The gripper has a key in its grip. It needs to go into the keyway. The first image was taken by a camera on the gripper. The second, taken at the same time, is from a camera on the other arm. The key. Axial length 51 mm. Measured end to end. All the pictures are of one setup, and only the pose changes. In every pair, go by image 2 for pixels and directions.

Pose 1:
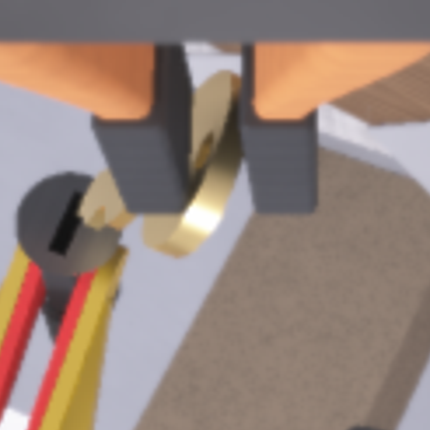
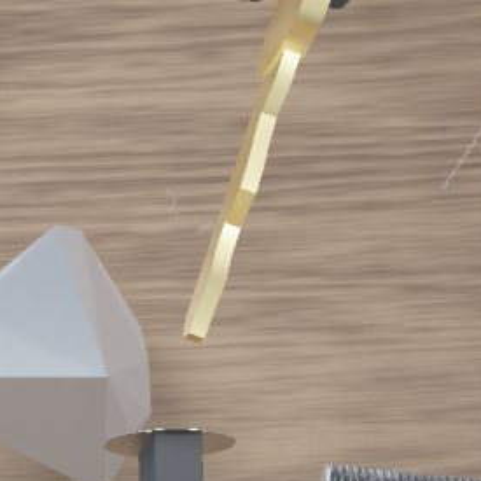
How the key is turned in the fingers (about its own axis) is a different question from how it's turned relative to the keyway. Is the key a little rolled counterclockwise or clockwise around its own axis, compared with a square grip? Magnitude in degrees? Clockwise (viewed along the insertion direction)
19° clockwise

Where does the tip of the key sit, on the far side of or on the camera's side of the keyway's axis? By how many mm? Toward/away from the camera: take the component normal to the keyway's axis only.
0 mm

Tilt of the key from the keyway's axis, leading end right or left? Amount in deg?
19° left

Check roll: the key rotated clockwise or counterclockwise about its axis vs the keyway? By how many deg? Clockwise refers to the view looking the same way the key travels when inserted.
4° counterclockwise

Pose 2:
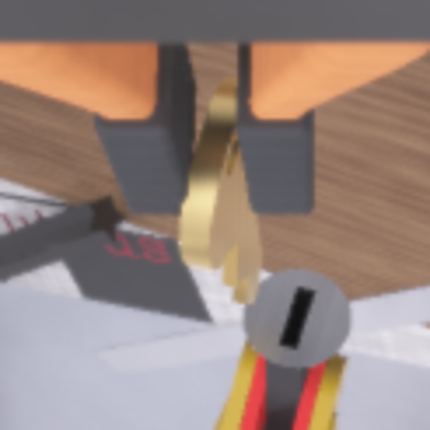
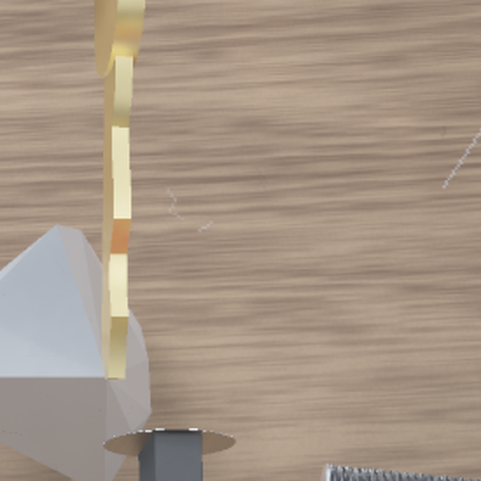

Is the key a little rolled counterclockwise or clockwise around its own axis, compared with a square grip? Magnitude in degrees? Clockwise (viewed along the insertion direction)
14° clockwise

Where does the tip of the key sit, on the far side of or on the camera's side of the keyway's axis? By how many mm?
3 mm to the camera's side

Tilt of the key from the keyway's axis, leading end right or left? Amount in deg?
2° left

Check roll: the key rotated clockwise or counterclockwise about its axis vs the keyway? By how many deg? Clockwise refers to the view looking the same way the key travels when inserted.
1° counterclockwise

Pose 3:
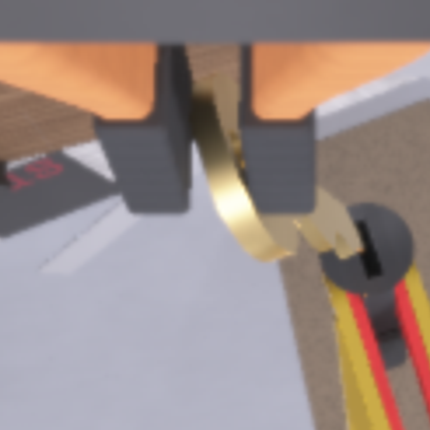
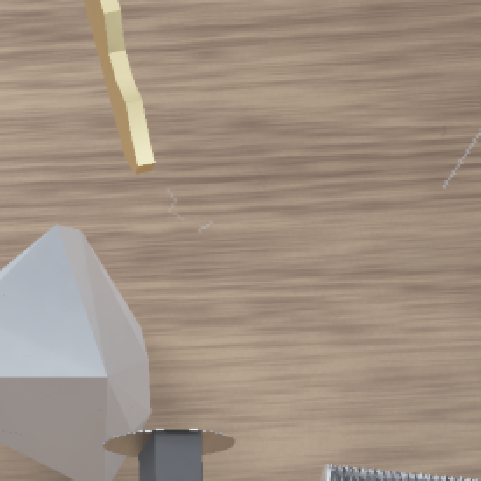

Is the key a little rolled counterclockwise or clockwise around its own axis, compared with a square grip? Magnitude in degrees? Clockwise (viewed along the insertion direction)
18° counterclockwise

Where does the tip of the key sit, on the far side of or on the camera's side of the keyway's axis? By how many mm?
7 mm to the camera's side

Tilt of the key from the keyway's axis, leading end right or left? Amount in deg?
13° right

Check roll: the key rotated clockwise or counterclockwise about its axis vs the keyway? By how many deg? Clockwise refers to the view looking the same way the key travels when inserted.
1° clockwise

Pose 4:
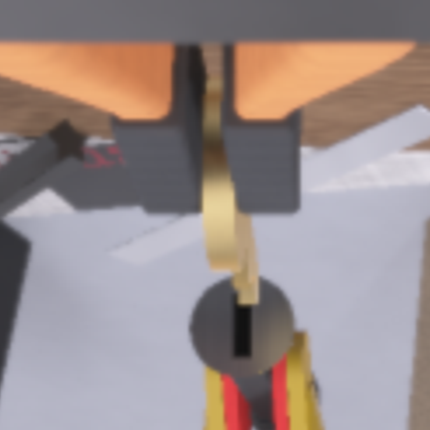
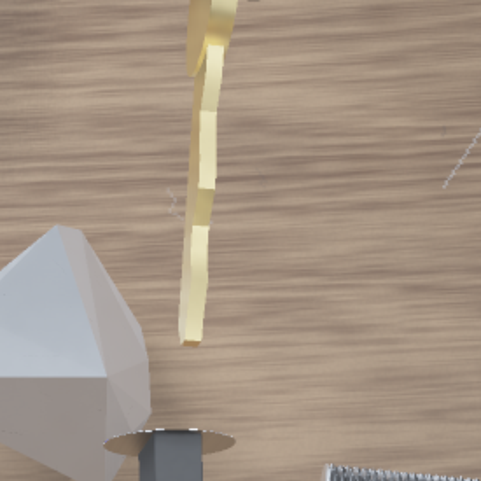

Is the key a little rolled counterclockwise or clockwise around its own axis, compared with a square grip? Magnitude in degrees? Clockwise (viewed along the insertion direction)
0°

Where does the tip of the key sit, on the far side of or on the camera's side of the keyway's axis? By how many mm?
1 mm to the far side

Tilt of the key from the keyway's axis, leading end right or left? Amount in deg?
5° left

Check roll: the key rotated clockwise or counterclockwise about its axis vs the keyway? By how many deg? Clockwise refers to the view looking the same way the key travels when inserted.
0°
